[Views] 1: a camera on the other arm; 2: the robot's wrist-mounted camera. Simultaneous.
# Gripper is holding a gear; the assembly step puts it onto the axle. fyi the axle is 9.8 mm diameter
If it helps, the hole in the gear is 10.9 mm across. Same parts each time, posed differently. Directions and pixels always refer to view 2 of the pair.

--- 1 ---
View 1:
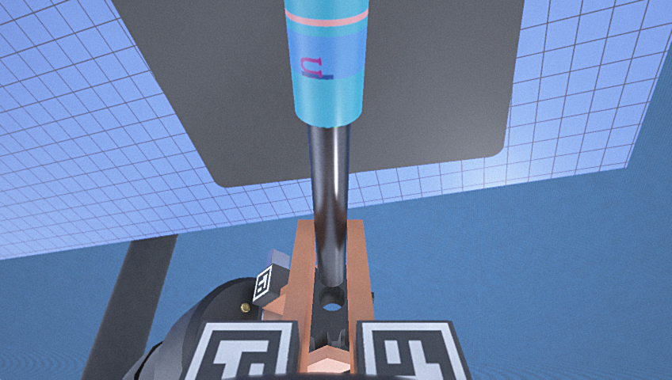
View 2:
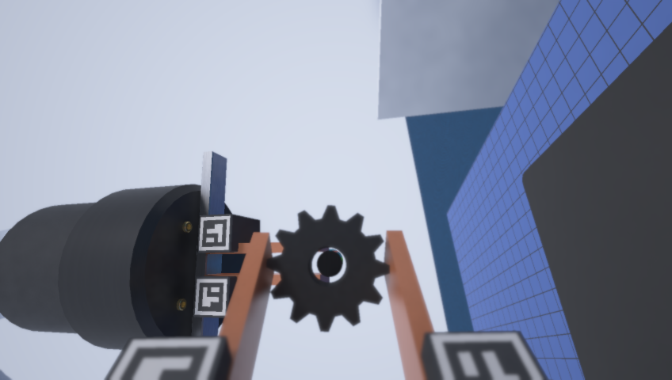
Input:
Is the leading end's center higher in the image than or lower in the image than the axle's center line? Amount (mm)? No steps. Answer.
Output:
0 mm
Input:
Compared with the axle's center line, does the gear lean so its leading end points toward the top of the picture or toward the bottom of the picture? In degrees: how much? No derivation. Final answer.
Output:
0°
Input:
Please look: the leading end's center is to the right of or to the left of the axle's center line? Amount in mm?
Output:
0 mm
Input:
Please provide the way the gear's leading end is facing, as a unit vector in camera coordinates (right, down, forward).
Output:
[-0.01, 0.20, 0.98]

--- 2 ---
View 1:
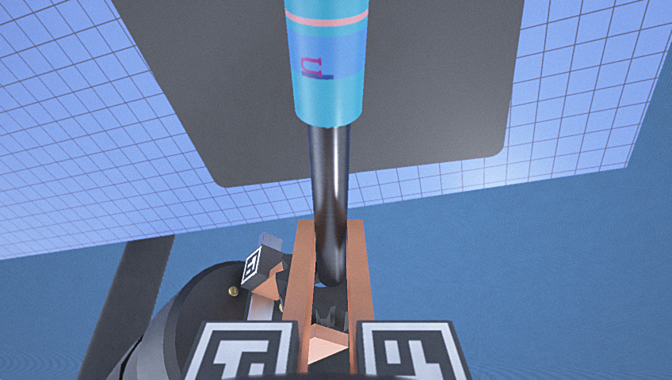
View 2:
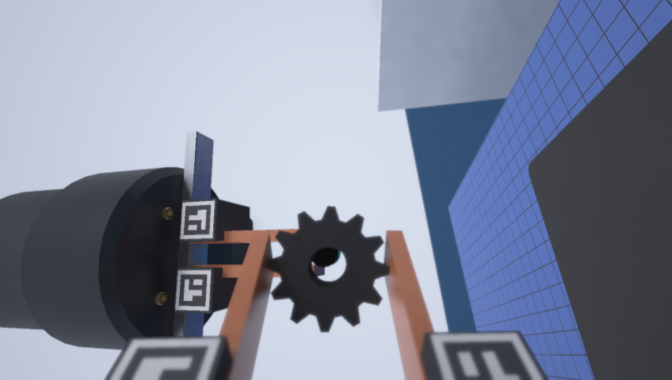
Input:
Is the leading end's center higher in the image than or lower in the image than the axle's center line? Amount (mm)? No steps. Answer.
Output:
lower, 4 mm
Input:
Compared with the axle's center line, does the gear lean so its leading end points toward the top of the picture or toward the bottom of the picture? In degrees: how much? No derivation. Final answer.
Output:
up, 1°
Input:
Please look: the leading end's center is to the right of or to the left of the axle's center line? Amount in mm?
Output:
right, 2 mm
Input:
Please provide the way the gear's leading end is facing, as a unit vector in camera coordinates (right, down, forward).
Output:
[-0.01, 0.16, 0.99]

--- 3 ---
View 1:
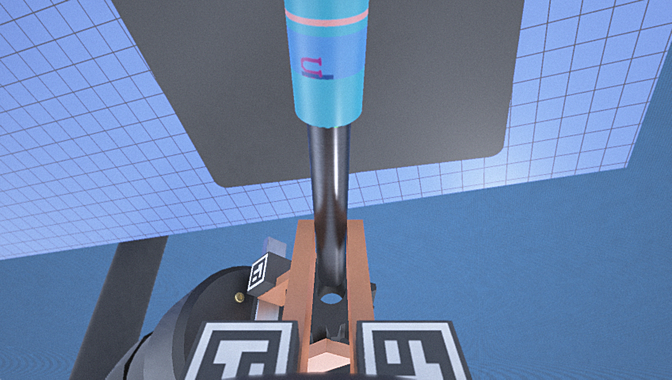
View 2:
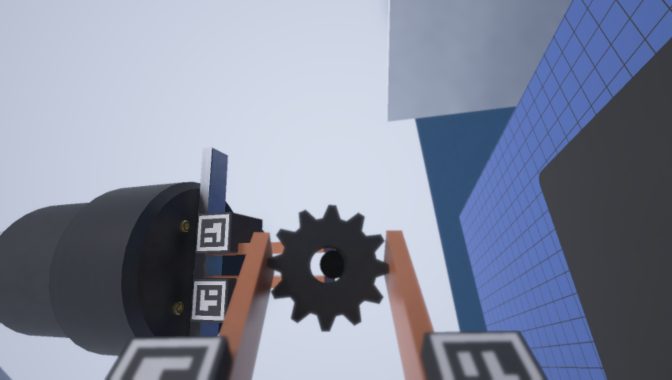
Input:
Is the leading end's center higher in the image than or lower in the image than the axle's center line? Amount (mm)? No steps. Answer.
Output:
0 mm
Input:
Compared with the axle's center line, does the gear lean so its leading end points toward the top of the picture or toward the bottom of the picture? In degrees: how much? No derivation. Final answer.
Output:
0°
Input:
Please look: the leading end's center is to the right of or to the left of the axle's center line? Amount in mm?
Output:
left, 2 mm
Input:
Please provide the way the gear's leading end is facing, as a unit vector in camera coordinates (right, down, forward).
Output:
[-0.05, 0.21, 0.98]

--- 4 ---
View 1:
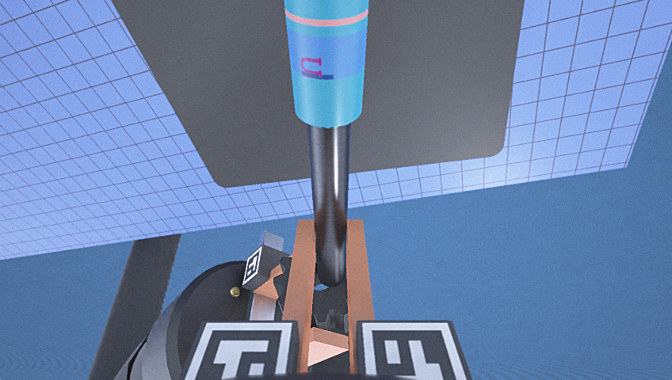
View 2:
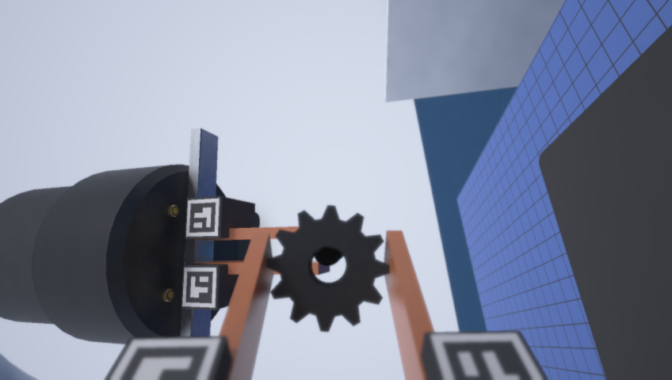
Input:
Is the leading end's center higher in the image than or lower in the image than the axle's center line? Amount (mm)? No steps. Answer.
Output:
lower, 4 mm
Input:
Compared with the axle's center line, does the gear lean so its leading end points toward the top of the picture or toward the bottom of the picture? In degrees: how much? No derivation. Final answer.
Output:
down, 2°
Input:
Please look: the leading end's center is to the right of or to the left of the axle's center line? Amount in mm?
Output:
right, 1 mm
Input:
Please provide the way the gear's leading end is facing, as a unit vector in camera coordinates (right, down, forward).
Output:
[-0.01, 0.20, 0.98]

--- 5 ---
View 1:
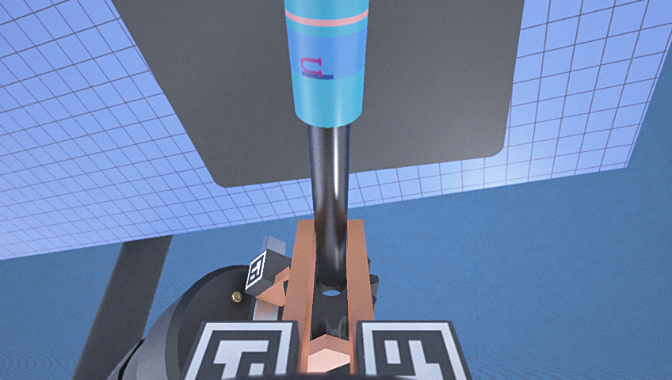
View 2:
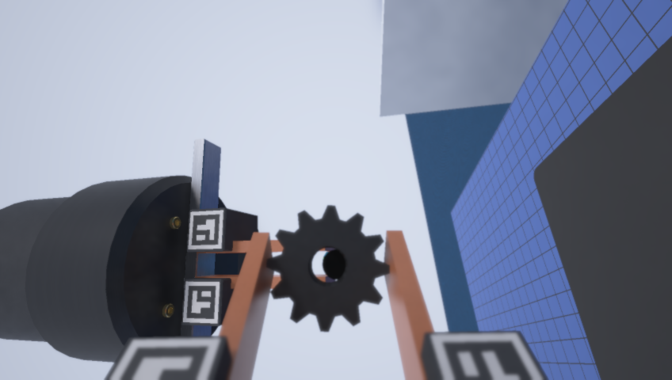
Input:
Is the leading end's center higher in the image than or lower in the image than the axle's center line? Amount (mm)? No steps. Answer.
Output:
0 mm
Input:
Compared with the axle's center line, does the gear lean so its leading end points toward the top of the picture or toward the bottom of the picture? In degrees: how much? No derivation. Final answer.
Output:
0°
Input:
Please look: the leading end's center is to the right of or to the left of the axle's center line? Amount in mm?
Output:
left, 3 mm
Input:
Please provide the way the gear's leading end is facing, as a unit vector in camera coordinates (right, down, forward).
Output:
[-0.01, 0.20, 0.98]
